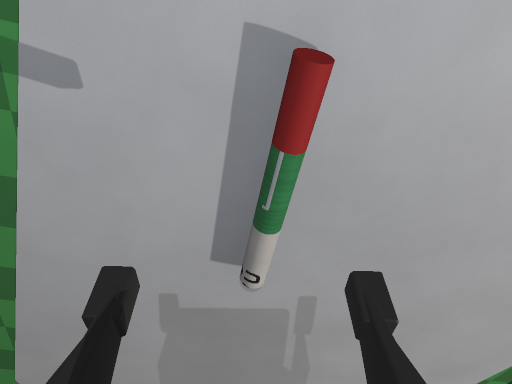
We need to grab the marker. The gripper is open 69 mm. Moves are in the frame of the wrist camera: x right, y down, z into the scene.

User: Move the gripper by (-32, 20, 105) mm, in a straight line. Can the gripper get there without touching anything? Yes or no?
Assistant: No
